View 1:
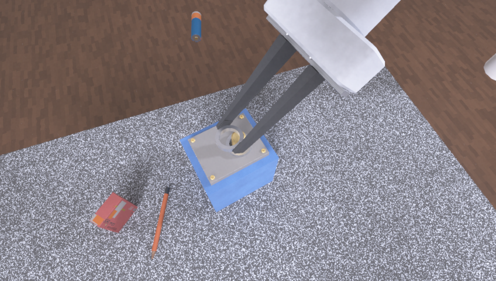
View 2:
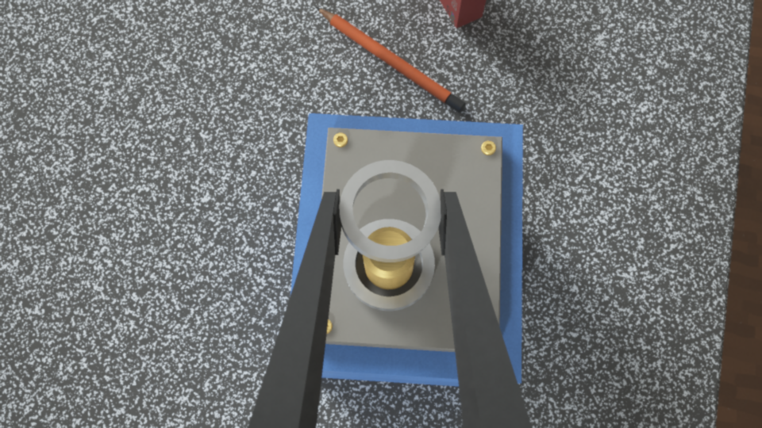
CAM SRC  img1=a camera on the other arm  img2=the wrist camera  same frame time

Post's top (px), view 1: [238, 136]
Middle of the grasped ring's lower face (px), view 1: [229, 139]
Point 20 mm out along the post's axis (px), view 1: [238, 128]
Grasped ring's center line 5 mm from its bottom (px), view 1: [229, 137]
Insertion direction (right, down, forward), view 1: [0.00, 0.44, 0.90]
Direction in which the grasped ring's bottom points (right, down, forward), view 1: [0.01, 0.51, 0.86]
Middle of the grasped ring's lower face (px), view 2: [389, 213]
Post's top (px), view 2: [388, 251]
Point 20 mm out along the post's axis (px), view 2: [388, 236]
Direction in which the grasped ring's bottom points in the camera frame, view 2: [-0.06, 0.24, 0.97]
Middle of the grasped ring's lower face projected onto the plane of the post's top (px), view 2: [389, 216]
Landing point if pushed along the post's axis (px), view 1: [229, 141]
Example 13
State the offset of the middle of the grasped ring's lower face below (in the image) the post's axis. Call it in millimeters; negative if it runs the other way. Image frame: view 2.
-12.1
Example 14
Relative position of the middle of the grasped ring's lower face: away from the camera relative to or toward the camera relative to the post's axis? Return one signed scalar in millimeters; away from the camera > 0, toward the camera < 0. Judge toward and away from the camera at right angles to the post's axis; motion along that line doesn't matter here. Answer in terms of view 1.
-5.3
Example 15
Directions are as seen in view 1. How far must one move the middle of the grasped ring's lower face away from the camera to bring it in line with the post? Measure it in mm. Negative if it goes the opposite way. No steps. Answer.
5.3
